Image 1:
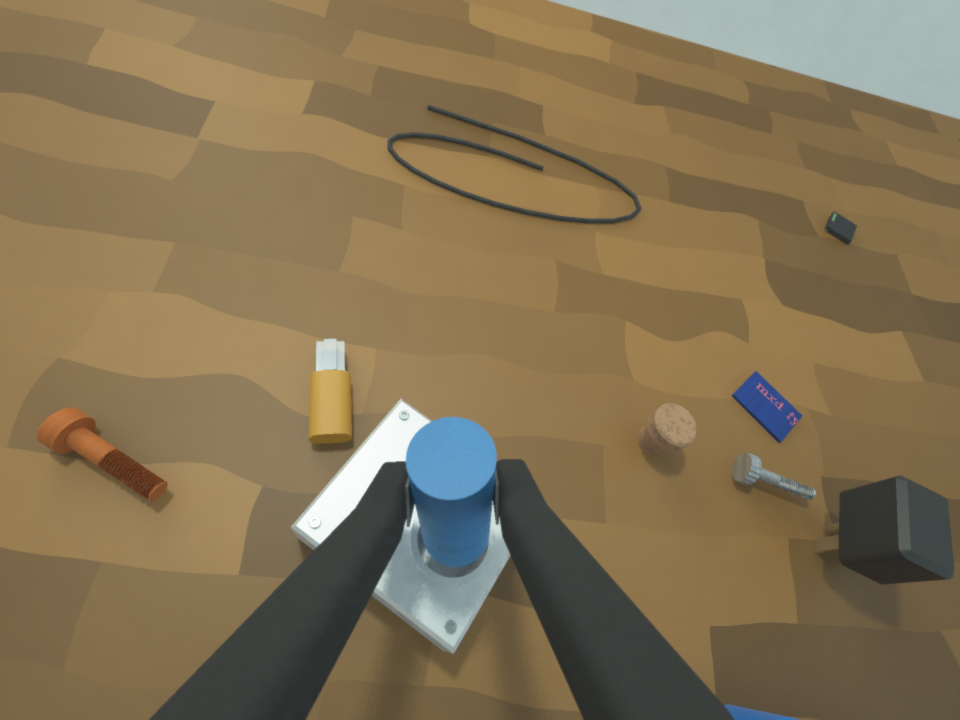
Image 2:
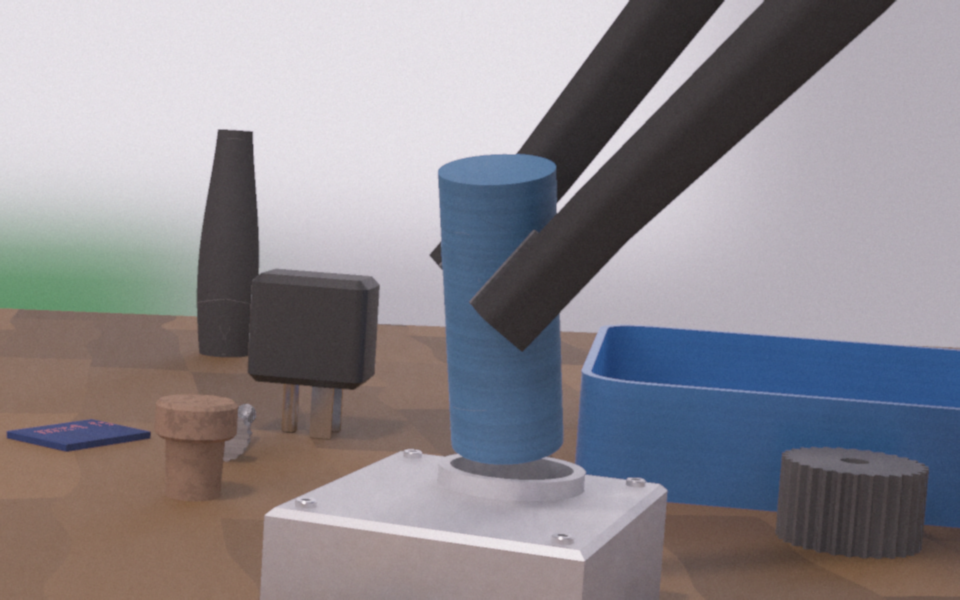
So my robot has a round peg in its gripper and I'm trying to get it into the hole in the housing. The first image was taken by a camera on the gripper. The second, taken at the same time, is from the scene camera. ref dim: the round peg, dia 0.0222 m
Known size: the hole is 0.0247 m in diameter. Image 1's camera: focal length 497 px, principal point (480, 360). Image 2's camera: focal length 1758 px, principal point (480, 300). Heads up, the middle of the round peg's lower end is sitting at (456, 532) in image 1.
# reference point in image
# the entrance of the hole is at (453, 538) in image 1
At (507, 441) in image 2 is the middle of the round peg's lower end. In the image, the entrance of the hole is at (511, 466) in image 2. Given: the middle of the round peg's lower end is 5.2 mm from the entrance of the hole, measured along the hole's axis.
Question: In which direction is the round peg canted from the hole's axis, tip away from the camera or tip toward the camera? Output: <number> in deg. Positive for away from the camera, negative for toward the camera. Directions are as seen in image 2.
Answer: 14
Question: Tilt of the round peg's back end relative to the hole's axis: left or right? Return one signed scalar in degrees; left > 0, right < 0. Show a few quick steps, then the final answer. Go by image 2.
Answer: Tip at (507, 441)
50 mm back along its center line: (497, 197)
If it were straight, that would be at (524, 188)
The difference has a component of 25.6 px left
At about 5.22 px/mm, that's 25.6 / 5.22 = 4.9 mm
Its back end leans asin(4.9 / 50) = 6° that way, so its tip points right
Final answer: 6
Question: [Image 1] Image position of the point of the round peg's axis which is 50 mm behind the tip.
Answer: (451, 466)
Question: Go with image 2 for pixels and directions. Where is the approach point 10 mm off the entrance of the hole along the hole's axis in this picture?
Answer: (515, 417)
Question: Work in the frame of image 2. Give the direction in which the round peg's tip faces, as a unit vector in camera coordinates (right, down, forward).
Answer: [0.04, 0.94, 0.33]
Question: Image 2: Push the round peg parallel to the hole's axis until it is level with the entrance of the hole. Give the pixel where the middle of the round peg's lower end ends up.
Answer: (505, 466)
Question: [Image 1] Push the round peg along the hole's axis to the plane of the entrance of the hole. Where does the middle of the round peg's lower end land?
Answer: (453, 534)
